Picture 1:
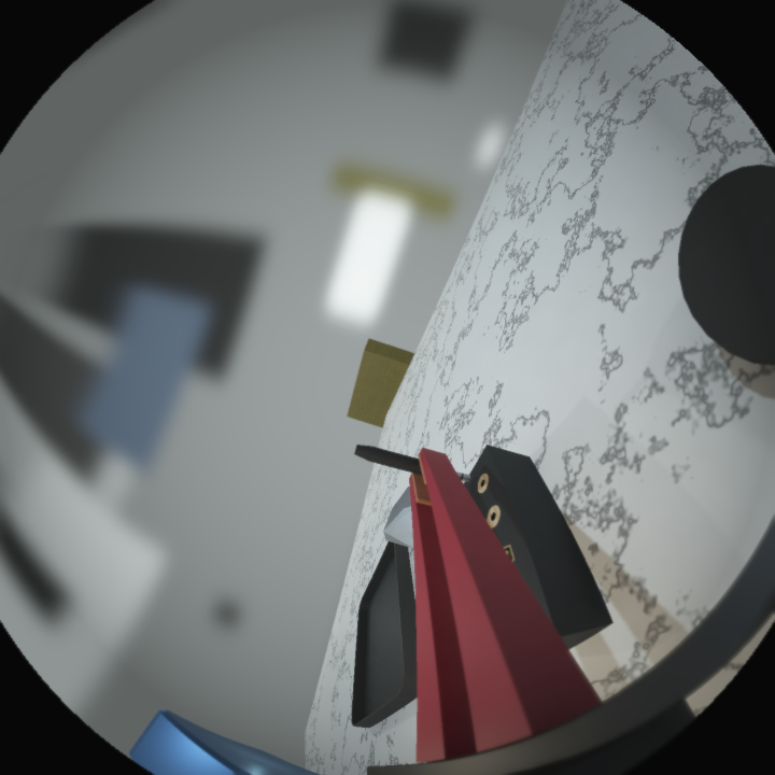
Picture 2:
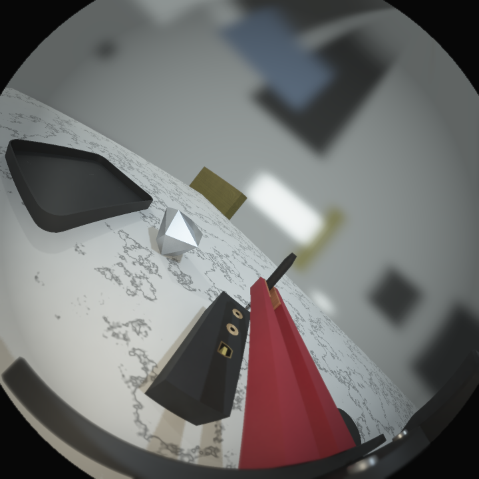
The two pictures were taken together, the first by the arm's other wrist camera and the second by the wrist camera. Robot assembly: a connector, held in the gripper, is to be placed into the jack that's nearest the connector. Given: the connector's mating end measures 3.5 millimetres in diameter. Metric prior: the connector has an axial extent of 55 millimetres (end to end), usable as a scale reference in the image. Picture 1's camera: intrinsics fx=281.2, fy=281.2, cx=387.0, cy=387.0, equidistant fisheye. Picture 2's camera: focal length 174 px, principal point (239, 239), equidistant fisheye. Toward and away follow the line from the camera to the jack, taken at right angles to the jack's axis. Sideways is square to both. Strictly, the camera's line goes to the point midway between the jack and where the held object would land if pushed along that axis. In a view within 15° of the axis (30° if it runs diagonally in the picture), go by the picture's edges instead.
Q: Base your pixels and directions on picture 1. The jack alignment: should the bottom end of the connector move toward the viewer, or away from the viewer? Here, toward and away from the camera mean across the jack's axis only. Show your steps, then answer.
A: Picture 1: tip at (469, 478), jack at (482, 483)
Picture 2: tip at (246, 309), jack at (237, 313)
Let g be the gap along the axis, d the offset away from picture 1's camera, and s the offset downward in picture 1
s ≈ -0.8 mm
In picture 1 it looks 6.6 mm out along the axis: 0.88 g + 0.47 d = 6.6
In picture 2 it looks 2.2 mm across the axis (right is positive): -0.76 d - 0.65 s = 2.2
Solving: g = 8.7 mm, d = -2.2 mm
Final answer: Away

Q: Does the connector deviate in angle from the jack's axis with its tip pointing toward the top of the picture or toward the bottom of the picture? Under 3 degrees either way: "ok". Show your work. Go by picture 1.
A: Tip at (469, 478)
50 mm back along its center line: (366, 452)
If it were straight, that would be at (367, 450)
The difference has a component of 2.2 px toward the bottom of the picture
At about 2.26 px/mm, that's 2.2 / 2.26 = 1.0 mm
Its rear end leans asin(1.0 / 50) = 1° that way, so its tip points toward the top of the picture
Final answer: ok
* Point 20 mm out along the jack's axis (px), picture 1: (446, 474)
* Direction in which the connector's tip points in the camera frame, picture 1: [0.96, 0.28, 0.04]
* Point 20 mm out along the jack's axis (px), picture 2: (254, 297)
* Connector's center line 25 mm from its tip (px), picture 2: (267, 286)
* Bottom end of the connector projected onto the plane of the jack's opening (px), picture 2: (239, 316)
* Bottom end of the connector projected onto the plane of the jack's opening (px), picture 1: (485, 482)

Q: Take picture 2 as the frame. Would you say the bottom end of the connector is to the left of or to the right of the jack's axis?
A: Right

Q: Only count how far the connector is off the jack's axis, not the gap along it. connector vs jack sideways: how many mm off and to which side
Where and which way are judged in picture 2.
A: 2.2 mm, right
